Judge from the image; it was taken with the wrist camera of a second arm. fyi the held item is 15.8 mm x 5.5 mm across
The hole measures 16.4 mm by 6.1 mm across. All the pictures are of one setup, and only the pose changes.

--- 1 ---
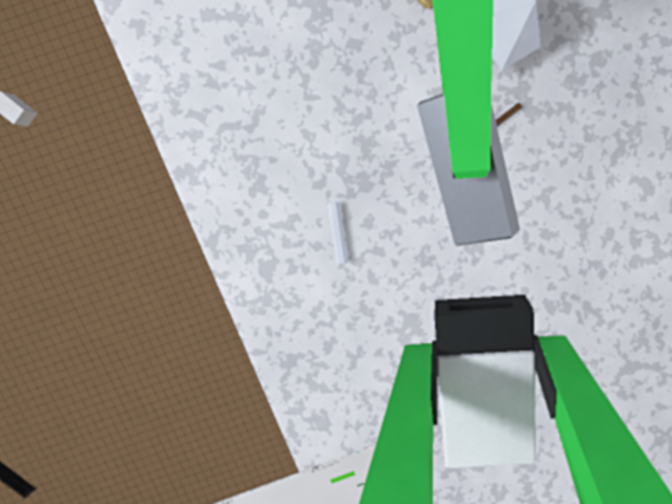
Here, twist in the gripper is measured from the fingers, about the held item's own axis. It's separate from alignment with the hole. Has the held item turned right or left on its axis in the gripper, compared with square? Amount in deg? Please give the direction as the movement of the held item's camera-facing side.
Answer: Left, 31 deg
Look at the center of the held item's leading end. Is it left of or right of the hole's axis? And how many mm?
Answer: Right, 2.0 mm
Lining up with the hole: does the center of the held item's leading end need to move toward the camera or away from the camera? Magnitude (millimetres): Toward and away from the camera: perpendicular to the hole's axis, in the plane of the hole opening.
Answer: Toward, 0.2 mm
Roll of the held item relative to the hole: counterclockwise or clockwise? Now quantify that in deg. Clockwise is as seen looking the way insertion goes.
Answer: Clockwise, 31 deg
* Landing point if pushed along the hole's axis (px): (489, 304)
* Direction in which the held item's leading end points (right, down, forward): [0.26, 0.92, 0.29]

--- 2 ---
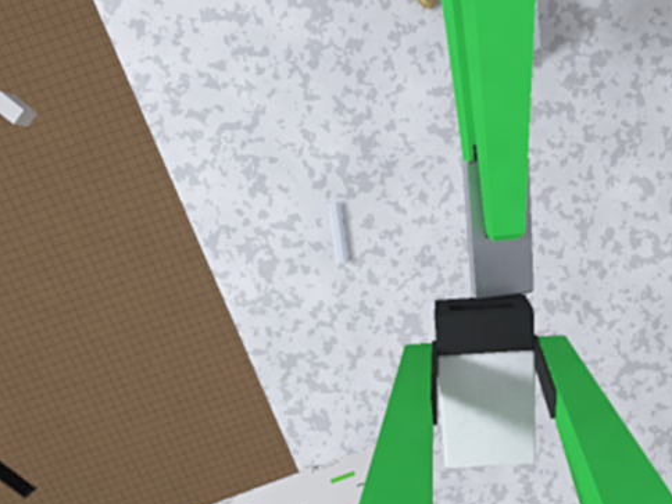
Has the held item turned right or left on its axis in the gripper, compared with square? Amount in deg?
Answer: 0 deg
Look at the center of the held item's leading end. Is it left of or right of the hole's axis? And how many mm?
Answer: Right, 5.4 mm
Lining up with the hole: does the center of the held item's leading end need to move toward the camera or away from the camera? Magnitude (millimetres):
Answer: Toward, 6.4 mm
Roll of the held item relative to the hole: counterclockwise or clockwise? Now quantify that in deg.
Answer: Counterclockwise, 11 deg
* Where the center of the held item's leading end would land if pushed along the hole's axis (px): (502, 296)
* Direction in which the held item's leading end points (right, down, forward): [0.08, 0.96, 0.25]

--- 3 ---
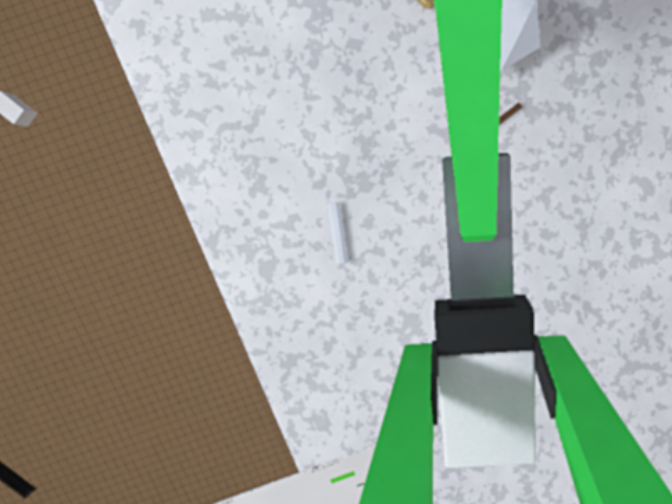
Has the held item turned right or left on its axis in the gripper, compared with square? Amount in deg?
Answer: 0 deg
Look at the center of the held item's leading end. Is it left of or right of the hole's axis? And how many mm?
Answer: 0.0 mm
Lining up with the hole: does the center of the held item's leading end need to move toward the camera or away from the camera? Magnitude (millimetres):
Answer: 0.0 mm
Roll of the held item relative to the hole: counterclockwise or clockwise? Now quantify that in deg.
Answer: 0 deg
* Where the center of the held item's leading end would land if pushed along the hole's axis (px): (481, 304)
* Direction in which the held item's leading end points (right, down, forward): [0.06, 0.96, 0.27]

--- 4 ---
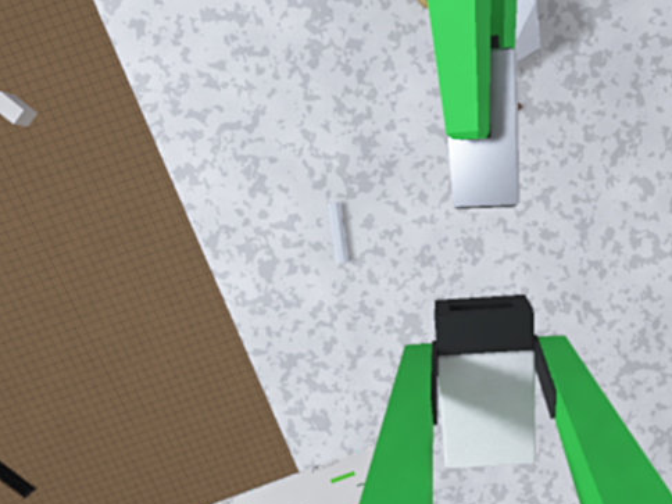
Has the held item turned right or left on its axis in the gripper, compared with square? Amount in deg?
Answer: Right, 10 deg
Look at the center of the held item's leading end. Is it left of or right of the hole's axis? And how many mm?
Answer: Right, 2.2 mm
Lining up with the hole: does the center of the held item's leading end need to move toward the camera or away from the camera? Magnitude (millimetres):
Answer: Toward, 3.6 mm
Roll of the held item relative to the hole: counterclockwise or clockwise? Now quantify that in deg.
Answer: Clockwise, 16 deg
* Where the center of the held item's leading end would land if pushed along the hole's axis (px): (490, 300)
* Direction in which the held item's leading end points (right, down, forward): [0.06, 0.96, 0.27]

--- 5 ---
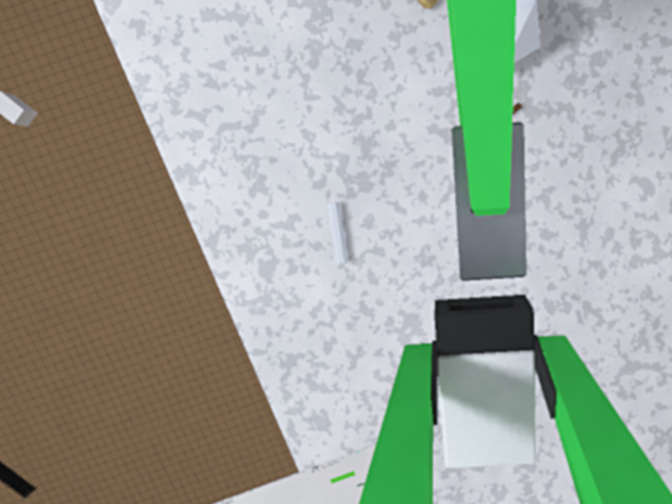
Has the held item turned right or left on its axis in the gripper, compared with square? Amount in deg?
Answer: 0 deg
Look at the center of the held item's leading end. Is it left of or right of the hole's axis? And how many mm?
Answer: Right, 2.8 mm
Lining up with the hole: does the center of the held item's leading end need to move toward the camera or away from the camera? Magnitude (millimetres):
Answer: Away, 4.1 mm
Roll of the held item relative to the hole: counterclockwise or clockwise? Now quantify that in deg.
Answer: 0 deg
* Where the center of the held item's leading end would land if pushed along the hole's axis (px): (493, 309)
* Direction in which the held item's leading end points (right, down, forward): [0.07, 0.96, 0.27]

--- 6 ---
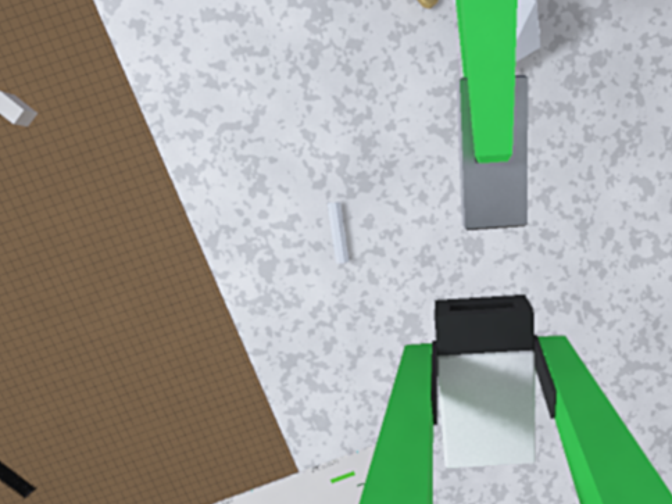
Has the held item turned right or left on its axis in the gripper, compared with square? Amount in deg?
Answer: Right, 6 deg
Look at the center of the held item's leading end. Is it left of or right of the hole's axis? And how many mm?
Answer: Right, 3.9 mm
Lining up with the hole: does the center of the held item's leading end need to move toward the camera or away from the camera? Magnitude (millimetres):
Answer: Toward, 4.8 mm
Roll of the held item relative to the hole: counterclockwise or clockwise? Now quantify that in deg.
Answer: Counterclockwise, 6 deg
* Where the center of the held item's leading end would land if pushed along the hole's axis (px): (496, 298)
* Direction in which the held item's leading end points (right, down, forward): [0.05, 0.95, 0.31]
